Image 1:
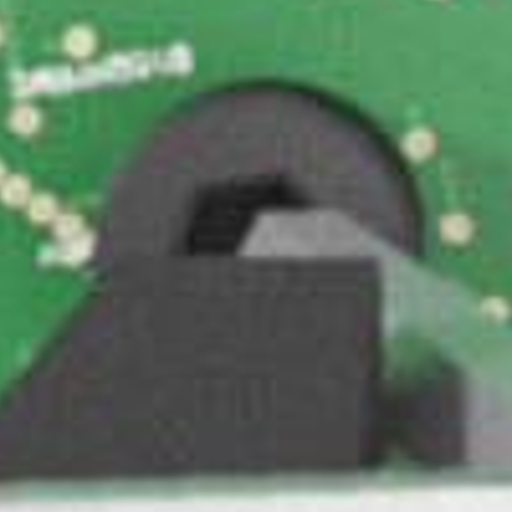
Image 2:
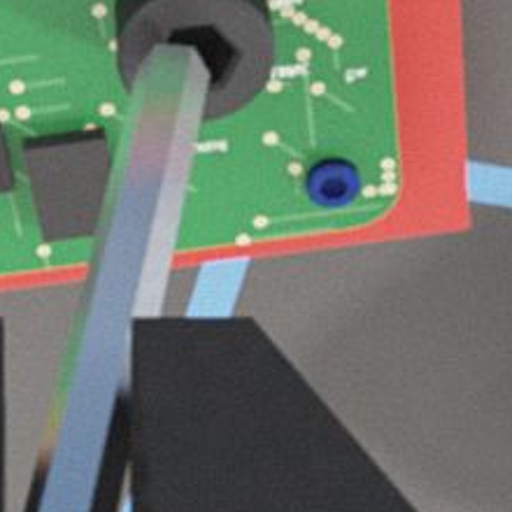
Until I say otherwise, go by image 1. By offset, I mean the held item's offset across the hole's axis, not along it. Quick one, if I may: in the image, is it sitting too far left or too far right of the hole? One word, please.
right

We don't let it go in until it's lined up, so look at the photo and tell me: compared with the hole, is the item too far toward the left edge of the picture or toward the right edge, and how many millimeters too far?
Toward the right edge, 1.7 mm

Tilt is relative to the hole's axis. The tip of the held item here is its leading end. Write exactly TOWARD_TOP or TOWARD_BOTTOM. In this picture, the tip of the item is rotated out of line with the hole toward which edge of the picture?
TOWARD_BOTTOM

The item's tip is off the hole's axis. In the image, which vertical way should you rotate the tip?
Up

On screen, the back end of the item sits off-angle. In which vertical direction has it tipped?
Up

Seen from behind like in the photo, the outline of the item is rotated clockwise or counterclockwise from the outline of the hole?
clockwise

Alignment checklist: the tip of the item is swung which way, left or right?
left
